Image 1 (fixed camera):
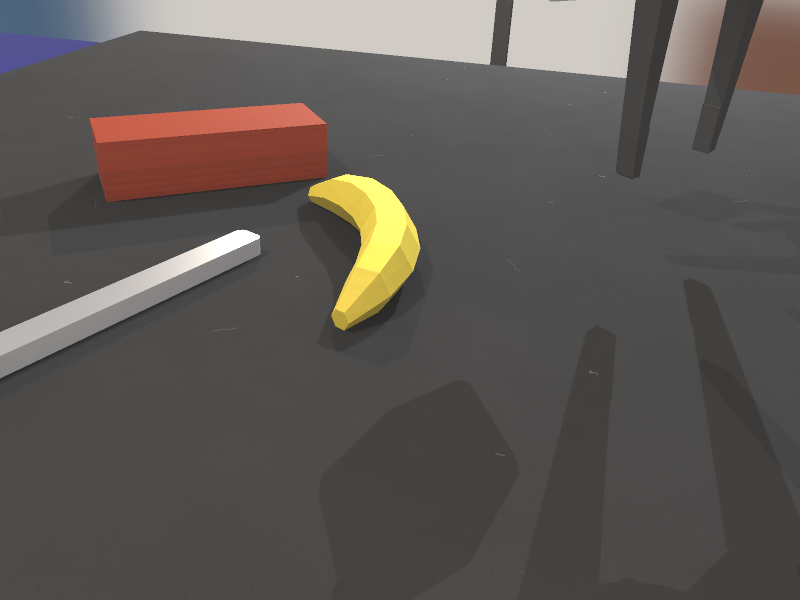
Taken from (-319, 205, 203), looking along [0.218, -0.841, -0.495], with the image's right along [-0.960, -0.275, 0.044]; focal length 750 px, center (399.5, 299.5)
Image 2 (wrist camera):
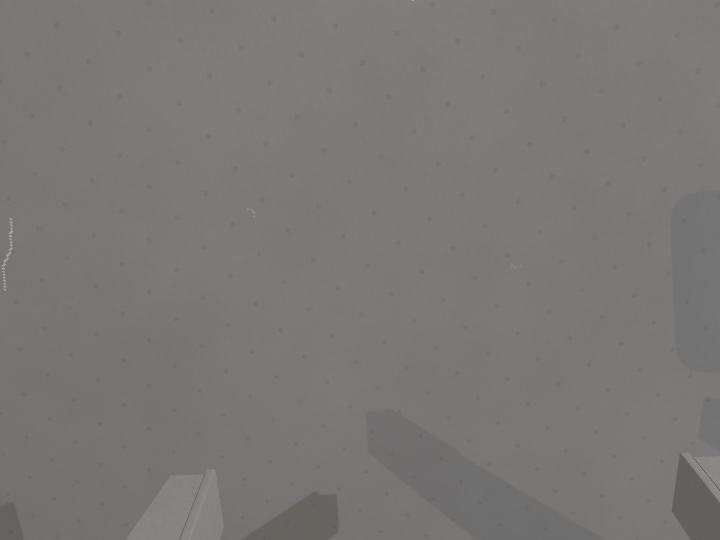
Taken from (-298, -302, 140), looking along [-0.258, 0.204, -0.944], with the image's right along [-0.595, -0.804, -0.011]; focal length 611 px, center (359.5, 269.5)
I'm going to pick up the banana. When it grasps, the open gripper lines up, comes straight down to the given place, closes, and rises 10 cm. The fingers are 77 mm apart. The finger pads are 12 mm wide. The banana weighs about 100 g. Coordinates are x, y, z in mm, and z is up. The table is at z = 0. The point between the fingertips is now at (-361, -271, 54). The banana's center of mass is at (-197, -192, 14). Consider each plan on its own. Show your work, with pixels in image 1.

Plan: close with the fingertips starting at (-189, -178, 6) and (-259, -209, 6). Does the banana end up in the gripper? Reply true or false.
Open fingertips: (353, 249) and (478, 247)
Their height above the table: 6 mm
Way in: clear.
The fingers overlap it by 23 mm from their tips.
Width at the pads: 34 mm
Once gripped, the pads press on it about 5° from head-on.
Weight: about 100 g
Center of mass: (373, 231), 13 mm horizontally from the middle of where it's gripped
The pads can hold that.
Answer: true

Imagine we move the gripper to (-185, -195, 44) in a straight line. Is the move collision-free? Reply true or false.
Path of the gripper's tip: (667, 162) to (357, 180)
Height above the table: 54 mm to 44 mm
Nothing is in the way.
Answer: true
